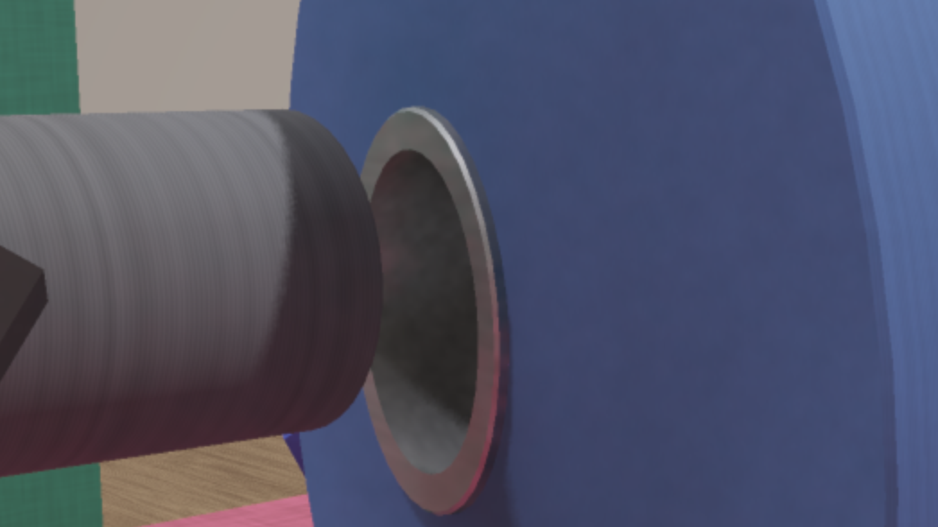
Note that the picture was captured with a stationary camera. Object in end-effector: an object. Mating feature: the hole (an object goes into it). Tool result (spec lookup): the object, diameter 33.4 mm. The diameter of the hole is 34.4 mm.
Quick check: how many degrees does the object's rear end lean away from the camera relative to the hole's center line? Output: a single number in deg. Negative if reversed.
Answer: -15
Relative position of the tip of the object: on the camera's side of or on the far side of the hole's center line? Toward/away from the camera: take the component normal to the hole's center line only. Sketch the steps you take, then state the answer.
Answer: Leading end at (289, 270), hole at (416, 312)
Gap along the axis ≈ 12.5 mm
Pushed straight in, it lands at (404, 262)
Its miss has a component of 8.0 px away from the camera
Scale that way ≈ 3.26 px/mm
Offset = 8.0 / 3.26 = 2.5 mm
Answer: far side
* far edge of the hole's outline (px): (363, 314)
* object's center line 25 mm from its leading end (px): (63, 290)
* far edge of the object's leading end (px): (208, 279)
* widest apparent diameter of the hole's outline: 325 px
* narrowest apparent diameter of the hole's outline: 113 px
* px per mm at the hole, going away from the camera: 3.3
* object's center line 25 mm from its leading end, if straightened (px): (41, 288)
